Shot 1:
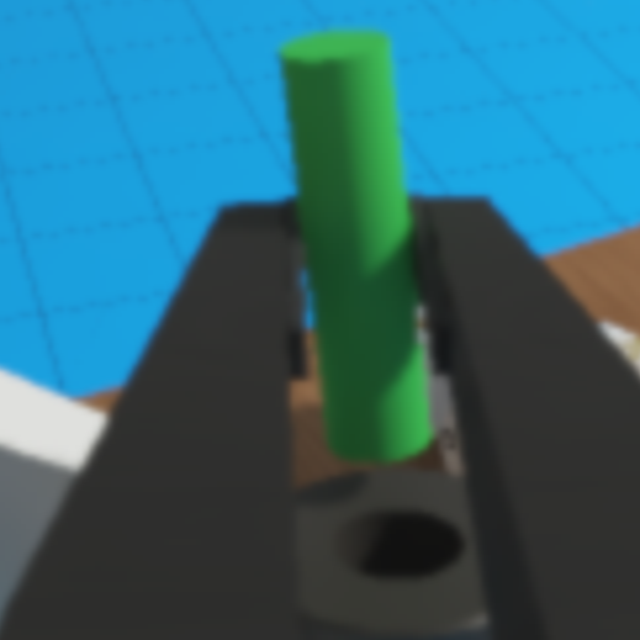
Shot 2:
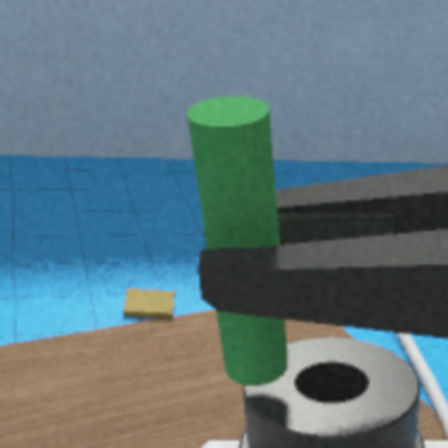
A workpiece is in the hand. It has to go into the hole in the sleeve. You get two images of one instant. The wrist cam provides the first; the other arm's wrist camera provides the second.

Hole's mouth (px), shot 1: [398, 543]
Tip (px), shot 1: [378, 438]
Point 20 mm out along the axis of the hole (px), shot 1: [399, 306]
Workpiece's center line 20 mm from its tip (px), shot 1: [352, 206]
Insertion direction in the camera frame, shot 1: [0.03, 0.94, 0.35]
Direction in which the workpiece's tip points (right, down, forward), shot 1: [0.12, 0.94, 0.32]
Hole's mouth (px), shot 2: [331, 381]
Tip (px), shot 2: [256, 365]
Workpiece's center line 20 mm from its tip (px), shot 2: [241, 225]
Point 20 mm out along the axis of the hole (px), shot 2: [331, 242]
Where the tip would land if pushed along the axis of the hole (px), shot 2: [258, 389]
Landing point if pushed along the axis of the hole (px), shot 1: [378, 479]
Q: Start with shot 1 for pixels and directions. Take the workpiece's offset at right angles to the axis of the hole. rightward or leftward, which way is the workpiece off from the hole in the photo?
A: leftward
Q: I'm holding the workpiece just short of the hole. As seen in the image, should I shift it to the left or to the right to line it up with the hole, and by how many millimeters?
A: To the right, 1.6 mm
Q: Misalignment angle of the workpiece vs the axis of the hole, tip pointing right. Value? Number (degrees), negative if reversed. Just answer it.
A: 6
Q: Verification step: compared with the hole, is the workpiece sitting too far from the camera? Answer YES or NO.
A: YES
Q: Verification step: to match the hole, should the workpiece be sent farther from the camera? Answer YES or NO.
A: NO
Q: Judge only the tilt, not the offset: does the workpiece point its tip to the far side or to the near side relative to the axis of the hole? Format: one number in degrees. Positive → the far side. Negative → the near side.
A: -1
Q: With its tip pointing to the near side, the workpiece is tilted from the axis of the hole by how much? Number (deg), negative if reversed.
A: 1
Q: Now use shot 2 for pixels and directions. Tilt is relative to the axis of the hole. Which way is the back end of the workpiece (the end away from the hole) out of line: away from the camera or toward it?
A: Toward it
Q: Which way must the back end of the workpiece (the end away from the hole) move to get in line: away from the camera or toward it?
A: Away from the camera
